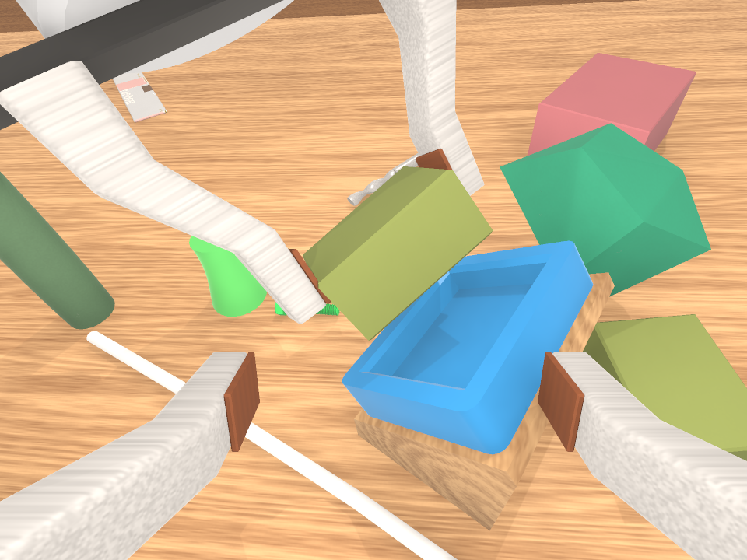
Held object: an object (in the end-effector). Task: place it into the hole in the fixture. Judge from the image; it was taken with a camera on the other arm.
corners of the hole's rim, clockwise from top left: (447, 269), (544, 257), (462, 383), (365, 367)
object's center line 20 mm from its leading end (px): (371, 222)
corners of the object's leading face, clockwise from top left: (346, 300), (440, 217), (490, 233), (371, 339)
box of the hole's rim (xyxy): [365, 257, 544, 383]
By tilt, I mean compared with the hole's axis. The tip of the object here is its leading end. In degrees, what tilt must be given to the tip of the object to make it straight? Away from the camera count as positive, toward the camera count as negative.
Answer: -4.0°
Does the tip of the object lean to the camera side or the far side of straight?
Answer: It leans to the far side, by 4.0°.
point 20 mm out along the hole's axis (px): (419, 261)
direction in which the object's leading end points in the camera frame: [0.60, 0.70, 0.39]
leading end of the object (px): (410, 270)
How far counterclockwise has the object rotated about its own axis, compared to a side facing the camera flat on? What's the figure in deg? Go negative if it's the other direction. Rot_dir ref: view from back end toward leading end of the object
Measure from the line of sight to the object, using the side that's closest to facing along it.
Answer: 6.2
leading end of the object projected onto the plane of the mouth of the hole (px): (433, 306)
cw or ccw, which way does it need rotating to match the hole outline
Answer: ccw
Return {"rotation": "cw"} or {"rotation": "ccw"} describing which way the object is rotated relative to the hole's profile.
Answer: {"rotation": "cw"}
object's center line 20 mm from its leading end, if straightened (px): (375, 218)
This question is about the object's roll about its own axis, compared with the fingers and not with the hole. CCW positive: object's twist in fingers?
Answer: -14.2°
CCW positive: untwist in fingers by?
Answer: +14.2°
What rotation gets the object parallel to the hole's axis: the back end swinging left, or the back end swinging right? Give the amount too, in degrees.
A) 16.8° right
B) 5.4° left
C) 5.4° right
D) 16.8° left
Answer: C
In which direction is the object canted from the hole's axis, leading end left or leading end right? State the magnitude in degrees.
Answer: right, 5.4°
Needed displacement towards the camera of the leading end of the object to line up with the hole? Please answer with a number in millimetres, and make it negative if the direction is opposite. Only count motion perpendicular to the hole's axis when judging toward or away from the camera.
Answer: 11.3
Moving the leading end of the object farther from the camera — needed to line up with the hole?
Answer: no
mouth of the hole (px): (453, 314)
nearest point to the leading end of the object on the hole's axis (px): (428, 275)
